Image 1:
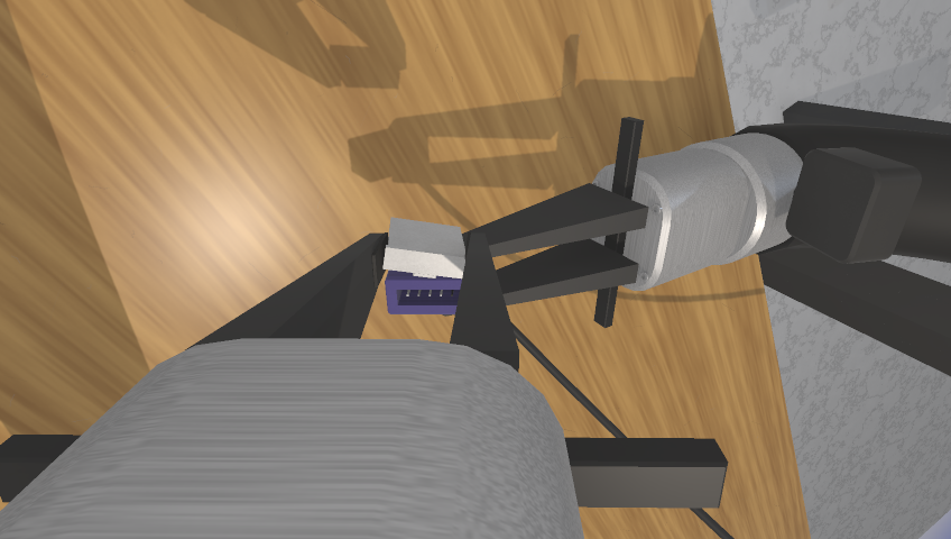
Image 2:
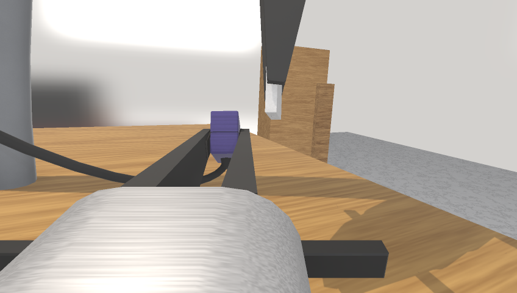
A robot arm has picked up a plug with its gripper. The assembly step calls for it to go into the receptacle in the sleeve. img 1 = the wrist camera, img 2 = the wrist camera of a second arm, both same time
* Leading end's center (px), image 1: (424, 230)
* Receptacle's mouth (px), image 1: (429, 297)
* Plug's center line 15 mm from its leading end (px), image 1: (425, 247)
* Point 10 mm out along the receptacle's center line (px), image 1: (426, 312)
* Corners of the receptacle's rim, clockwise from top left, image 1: (396, 289), (461, 289), (462, 305), (397, 305)
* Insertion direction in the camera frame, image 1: [0.02, -0.47, 0.88]
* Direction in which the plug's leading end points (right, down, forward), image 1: [-0.12, -0.42, 0.90]
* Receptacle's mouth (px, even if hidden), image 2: (226, 119)
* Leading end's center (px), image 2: (273, 116)
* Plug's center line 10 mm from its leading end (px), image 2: (273, 100)
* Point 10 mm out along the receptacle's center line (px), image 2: (226, 104)
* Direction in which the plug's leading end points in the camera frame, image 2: [-0.04, 0.99, -0.10]
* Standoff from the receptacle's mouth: 2 mm
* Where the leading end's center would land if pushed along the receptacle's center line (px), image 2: (273, 119)
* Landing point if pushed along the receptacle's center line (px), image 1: (424, 228)

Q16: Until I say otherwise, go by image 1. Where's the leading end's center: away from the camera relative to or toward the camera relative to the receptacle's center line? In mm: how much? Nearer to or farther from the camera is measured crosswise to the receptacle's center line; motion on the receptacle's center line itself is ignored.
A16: 28 mm toward

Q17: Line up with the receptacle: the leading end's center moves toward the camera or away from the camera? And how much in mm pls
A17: 28 mm away

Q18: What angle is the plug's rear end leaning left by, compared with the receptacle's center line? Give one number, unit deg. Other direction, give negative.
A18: -7

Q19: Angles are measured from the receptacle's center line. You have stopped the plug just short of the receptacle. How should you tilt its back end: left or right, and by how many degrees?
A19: Left, 7°

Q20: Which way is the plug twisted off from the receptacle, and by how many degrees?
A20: Clockwise, 12°

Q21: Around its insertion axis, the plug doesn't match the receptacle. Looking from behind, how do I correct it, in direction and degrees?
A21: Counter-clockwise by 12°

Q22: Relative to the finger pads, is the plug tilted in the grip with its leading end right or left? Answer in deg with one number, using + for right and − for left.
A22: -8

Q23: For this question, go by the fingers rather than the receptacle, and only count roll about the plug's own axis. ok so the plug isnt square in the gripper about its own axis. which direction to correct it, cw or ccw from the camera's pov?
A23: ccw

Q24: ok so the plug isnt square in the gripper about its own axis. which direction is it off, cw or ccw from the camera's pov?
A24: cw

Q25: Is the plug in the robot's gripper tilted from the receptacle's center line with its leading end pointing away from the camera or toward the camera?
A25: Away

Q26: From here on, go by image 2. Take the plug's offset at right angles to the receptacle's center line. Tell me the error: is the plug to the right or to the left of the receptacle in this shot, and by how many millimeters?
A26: To the right, 29 millimeters

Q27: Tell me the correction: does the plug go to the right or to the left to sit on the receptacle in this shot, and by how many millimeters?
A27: To the left, 29 millimeters
